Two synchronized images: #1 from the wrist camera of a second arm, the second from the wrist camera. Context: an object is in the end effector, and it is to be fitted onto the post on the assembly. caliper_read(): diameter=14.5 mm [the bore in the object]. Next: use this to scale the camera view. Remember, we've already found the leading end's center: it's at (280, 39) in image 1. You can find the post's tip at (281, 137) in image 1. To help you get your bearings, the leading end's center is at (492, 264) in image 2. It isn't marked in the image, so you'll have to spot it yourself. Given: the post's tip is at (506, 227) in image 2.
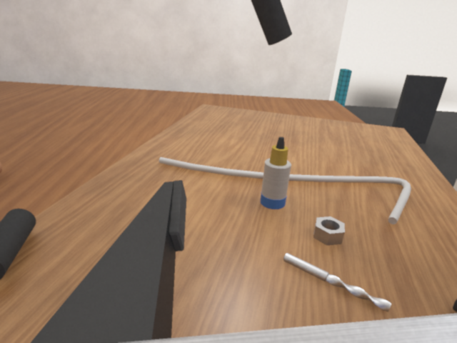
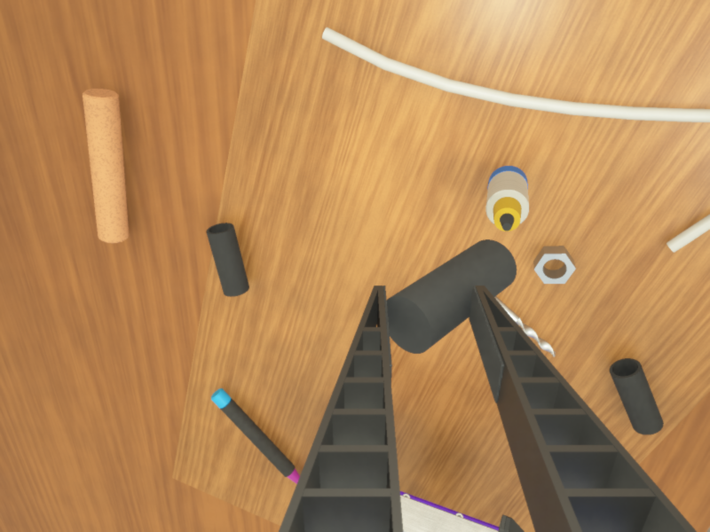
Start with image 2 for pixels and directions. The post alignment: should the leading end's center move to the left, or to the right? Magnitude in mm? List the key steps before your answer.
Leading end at (492, 264), post at (506, 227)
Gap along the axis ≈ 67.2 mm
Pushed straight on, it lands at (497, 192)
Its miss has a component of 10.9 px to the left
Scale that way ≈ 2.28 px/mm
Offset = 10.9 / 2.28 = 4.8 mm
Final answer: 4.8 mm right
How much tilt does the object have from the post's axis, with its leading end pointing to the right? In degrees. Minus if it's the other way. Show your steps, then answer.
Leading end at (492, 264)
30 mm back along its center line: (441, 300)
If it were straight, that would be at (489, 313)
The difference has a component of 49.5 px to the left
At about 3.44 px/mm, that's 49.5 / 3.44 = 14.4 mm
Its rear end leans asin(14.4 / 30) = 29° that way, so its leading end points to the right
Final answer: 29
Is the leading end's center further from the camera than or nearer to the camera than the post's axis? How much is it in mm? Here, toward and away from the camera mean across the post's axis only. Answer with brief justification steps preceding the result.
Image 2: leading end at (492, 264), post at (506, 227)
Image 1: leading end at (280, 39), post at (281, 137)
Let g be the gap along the axis, d the offset away from image 2's camera, and s the offset to the right in image 2
s ≈ -4.8 mm
In image 2 it looks 12.6 mm out along the axis: 0.42 g + 0.91 d + 0.02 s = 12.6
In image 1 it looks 68.4 mm out along the axis: 0.95 g - 0.3 d + 0.1 s = 68.4
Solving: g = 67.1 mm, d = -17.0 mm
Final answer: 17.0 mm nearer
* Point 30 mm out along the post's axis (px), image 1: (286, 97)
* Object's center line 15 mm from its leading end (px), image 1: (272, 18)
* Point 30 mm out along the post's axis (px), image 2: (506, 257)
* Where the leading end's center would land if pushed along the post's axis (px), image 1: (269, 130)
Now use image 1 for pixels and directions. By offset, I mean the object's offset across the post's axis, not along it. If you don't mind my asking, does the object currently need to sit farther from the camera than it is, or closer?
closer
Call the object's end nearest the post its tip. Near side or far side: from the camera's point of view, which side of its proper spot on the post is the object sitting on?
Far side
